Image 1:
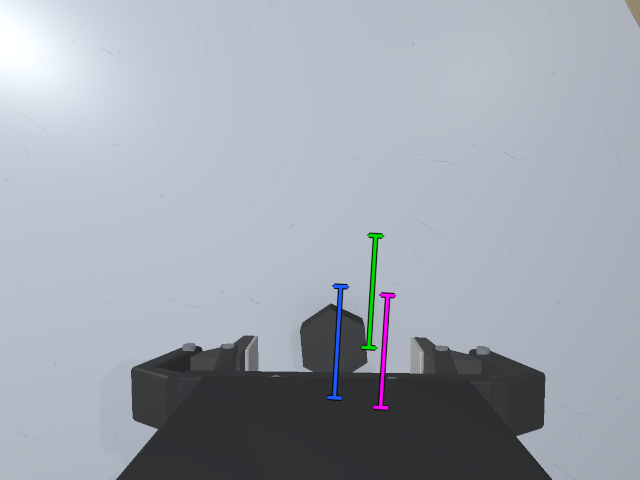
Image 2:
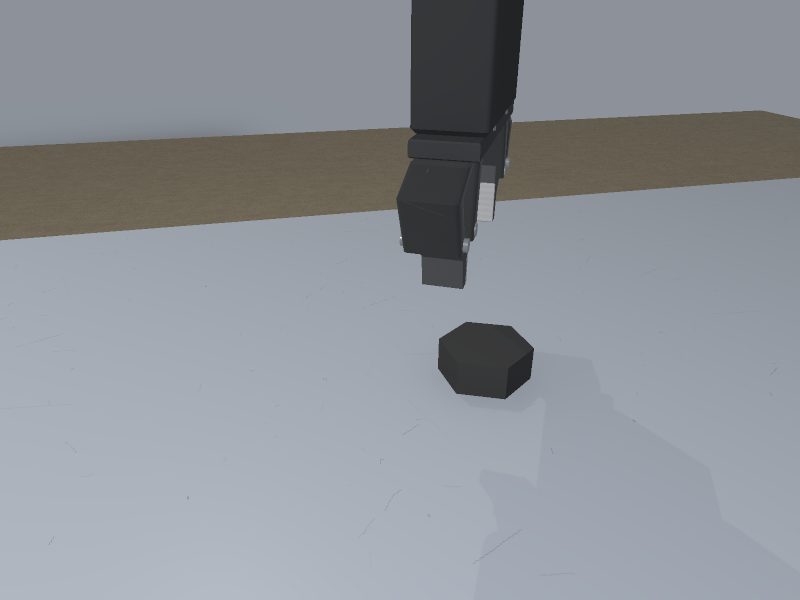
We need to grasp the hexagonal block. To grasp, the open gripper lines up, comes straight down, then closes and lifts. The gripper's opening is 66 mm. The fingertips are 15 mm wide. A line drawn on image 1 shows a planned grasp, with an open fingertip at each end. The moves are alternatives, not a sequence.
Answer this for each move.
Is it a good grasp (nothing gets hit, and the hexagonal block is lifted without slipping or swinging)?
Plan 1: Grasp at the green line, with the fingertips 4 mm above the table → No.
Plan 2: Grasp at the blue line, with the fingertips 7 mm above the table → Yes.
